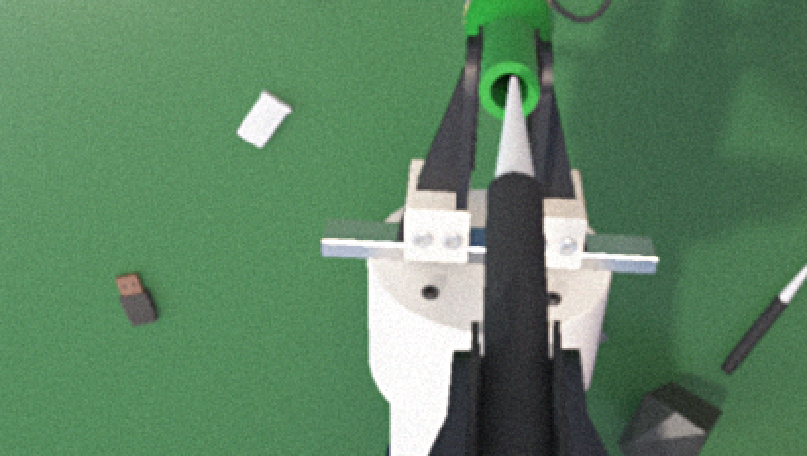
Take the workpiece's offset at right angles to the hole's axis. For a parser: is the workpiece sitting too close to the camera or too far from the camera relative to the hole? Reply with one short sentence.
It is too close to the camera.
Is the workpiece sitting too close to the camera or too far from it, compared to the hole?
Too close
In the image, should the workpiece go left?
Yes
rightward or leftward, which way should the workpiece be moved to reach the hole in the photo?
leftward
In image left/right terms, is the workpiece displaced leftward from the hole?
No
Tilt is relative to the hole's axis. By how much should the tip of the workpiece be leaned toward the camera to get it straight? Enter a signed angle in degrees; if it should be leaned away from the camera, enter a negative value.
-14°
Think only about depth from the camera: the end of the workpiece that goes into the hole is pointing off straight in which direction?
Toward the camera
